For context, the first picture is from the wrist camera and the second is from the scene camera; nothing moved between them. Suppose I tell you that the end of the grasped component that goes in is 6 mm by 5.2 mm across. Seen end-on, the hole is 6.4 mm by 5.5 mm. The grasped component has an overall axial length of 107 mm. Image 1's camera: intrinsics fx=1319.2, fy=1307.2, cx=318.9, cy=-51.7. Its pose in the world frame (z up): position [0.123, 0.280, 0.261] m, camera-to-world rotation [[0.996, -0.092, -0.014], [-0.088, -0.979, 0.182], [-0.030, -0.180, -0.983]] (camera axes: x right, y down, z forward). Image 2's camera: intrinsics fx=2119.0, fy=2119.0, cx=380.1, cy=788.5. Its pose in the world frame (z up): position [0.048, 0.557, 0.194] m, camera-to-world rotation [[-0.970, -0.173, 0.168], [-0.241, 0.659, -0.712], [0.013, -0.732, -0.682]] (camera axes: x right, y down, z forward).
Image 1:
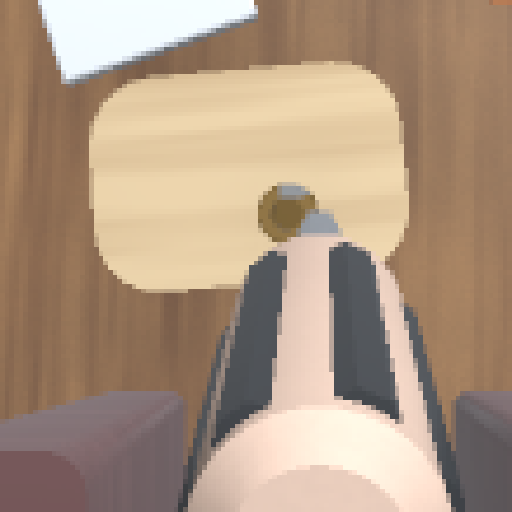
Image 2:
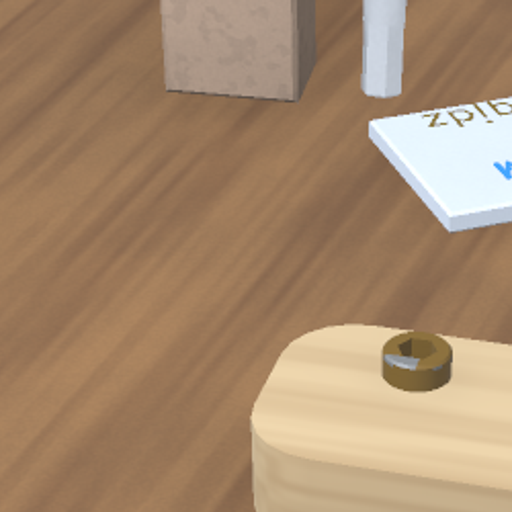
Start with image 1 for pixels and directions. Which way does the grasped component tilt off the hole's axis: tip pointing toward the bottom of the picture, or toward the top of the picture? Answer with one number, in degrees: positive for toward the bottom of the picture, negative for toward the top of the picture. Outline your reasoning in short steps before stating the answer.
Tip at (319, 227)
50 mm back along its center line: (319, 322)
If it were straight, that would be at (305, 240)
The difference has a component of 82.1 px toward the bottom of the picture
At about 9.12 px/mm, that's 82.1 / 9.12 = 9.0 mm
Its back end leans asin(9.0 / 50) = 10° that way, so its tip points toward the top of the picture
Answer: -10

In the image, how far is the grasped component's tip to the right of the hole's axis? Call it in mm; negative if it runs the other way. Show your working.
Tip at (319, 227), hole at (287, 213)
Gap along the axis ≈ 39.7 mm
Pushed straight in, it lands at (326, 221)
Its miss has a component of 38.9 px to the right
Scale that way ≈ 5.58 px/mm
Offset = 38.9 / 5.58 = 7.0 mm
Answer: 7.0

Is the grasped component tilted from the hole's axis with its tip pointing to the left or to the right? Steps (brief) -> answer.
Tip at (319, 227)
50 mm back along its center line: (319, 322)
If it were straight, that would be at (305, 240)
The difference has a component of 13.4 px to the right
At about 8.94 px/mm, that's 13.4 / 8.94 = 1.5 mm
Its back end leans asin(1.5 / 50) = 2° that way, so its tip points to the left
Answer: Left
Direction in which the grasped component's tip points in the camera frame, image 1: [0.00, 0.00, 1.00]
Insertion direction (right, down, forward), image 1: [0.03, 0.18, 0.98]
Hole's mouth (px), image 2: (417, 348)
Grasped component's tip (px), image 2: (381, 93)
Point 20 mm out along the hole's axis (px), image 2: (420, 231)
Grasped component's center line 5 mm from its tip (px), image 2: (382, 57)
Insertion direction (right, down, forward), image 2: [-0.01, 0.73, 0.68]
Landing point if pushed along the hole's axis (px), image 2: (377, 336)

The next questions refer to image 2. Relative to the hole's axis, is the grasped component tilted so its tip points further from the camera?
No

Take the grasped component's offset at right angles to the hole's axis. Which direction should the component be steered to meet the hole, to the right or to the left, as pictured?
It should be steered to the right.

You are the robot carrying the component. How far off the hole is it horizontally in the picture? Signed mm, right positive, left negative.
-6.2 mm
